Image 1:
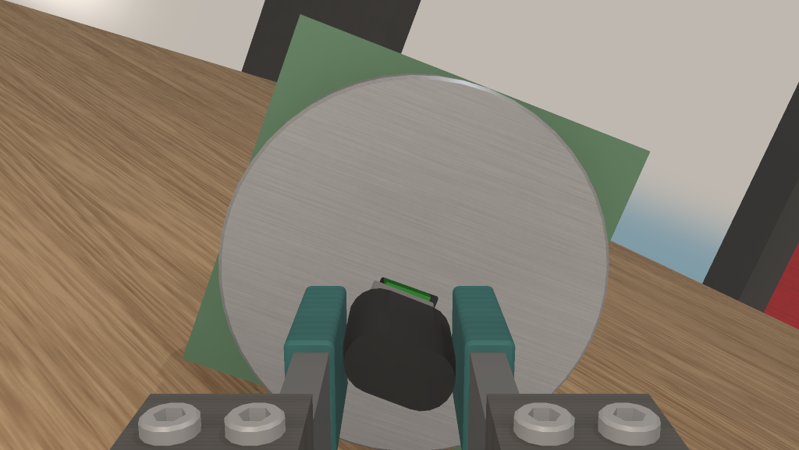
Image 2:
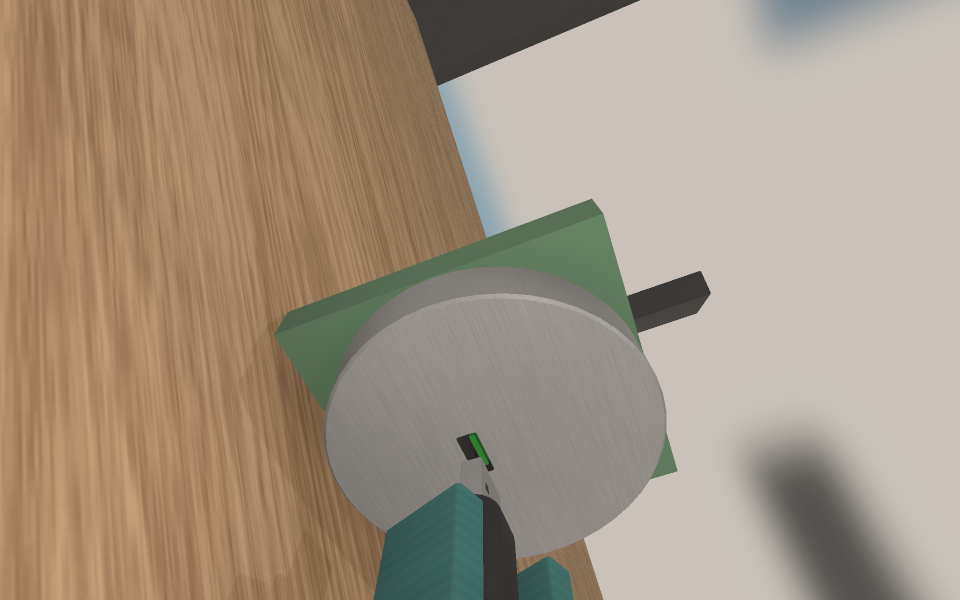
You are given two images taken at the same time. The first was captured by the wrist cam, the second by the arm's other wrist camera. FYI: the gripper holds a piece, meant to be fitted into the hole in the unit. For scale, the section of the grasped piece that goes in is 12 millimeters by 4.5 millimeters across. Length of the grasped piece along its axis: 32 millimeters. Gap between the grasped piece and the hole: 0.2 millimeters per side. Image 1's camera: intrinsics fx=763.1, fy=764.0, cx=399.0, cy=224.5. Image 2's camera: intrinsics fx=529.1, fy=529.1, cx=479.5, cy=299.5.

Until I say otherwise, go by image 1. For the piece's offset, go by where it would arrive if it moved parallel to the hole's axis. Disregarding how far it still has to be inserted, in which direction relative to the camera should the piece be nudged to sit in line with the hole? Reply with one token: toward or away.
away
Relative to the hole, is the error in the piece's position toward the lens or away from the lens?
Toward the lens
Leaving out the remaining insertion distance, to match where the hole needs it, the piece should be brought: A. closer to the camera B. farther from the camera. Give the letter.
B
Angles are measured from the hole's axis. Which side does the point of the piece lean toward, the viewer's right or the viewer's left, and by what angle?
The viewer's right, 2°
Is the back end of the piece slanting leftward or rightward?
It slants leftward.
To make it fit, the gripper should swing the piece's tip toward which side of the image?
Left
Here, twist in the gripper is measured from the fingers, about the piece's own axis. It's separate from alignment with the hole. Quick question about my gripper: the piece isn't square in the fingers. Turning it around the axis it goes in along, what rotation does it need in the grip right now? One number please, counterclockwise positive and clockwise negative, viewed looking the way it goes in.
22°
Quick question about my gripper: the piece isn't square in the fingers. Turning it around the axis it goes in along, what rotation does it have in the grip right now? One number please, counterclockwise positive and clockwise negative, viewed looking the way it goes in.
-22°
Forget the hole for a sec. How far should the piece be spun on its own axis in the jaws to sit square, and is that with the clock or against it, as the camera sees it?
22 degrees against the clock
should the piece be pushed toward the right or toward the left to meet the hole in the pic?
toward the right
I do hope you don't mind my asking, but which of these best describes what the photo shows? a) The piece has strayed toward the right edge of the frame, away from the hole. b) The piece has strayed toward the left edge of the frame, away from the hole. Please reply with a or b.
b
